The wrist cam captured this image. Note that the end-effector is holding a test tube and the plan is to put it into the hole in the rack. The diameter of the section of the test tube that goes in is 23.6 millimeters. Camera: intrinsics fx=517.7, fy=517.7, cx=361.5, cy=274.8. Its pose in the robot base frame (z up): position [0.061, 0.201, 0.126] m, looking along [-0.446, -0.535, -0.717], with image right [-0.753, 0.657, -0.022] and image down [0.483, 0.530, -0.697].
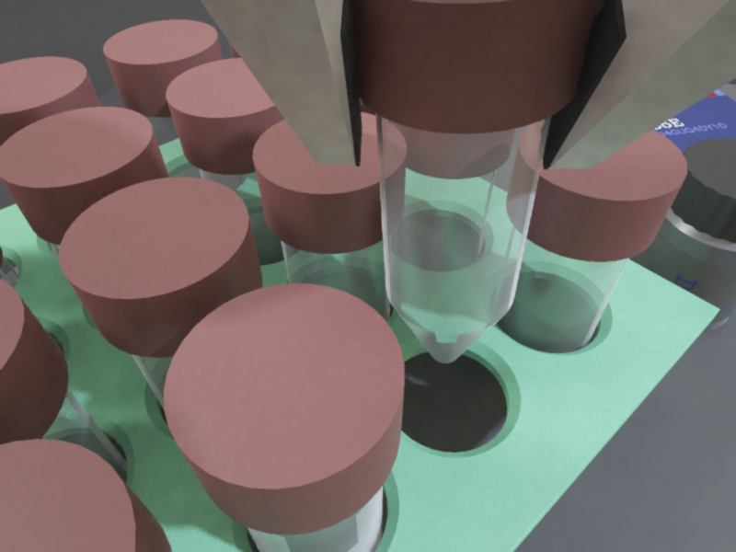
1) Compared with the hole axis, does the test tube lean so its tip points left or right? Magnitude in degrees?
Right, 3°

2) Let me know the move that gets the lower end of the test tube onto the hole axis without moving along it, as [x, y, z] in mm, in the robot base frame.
[5.4, 6.0, 0.0]

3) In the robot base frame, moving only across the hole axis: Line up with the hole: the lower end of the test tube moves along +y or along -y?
+y

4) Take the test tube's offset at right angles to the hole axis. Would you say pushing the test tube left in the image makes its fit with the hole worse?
Yes

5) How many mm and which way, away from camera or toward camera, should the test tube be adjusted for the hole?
7.9 mm toward the camera.

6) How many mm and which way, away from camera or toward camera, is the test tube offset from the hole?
7.9 mm away from the camera.

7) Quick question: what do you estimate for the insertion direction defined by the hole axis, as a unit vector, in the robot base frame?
[0.00, 0.00, -1.00]
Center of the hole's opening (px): (447, 388)
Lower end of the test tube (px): (444, 351)
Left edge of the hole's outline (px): (387, 376)
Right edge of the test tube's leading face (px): (458, 354)
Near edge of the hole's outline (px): (438, 445)
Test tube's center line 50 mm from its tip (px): (458, 148)
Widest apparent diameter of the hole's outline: 127 px
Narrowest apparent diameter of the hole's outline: 106 px
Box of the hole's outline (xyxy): [385, 339, 510, 447]
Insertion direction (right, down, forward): [0.02, 0.70, 0.72]
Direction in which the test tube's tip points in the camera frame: [0.07, 0.70, 0.71]
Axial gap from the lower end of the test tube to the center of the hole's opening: 1.8 mm
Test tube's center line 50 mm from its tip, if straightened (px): (476, 148)
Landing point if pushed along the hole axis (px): (444, 356)
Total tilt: 3°
